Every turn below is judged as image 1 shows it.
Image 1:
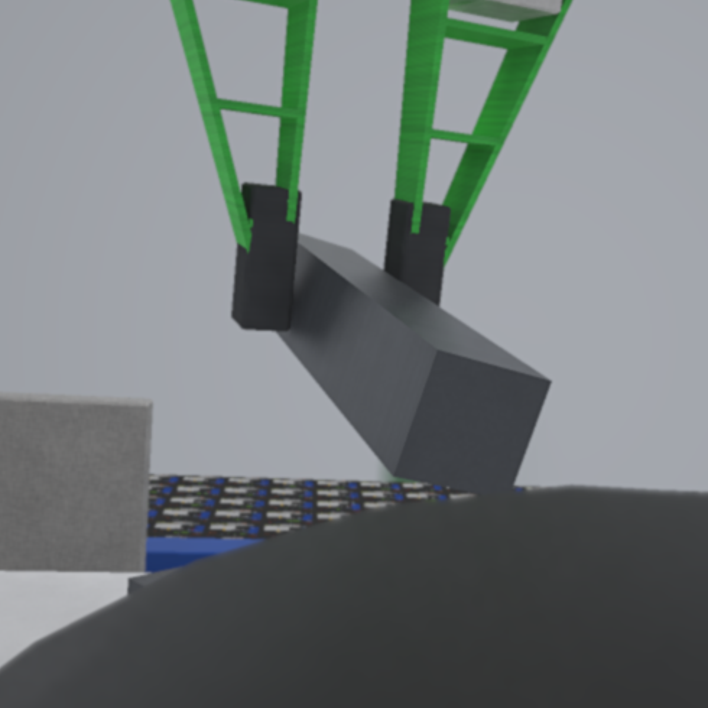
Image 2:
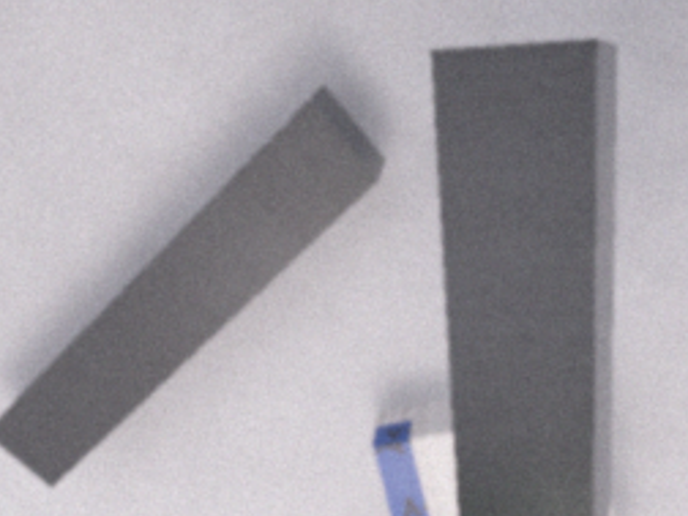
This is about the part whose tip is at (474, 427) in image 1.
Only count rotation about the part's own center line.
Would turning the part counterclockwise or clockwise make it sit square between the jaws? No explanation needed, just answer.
counterclockwise
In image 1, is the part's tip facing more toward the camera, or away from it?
toward
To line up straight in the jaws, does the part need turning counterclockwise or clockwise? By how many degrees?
counterclockwise, 12°
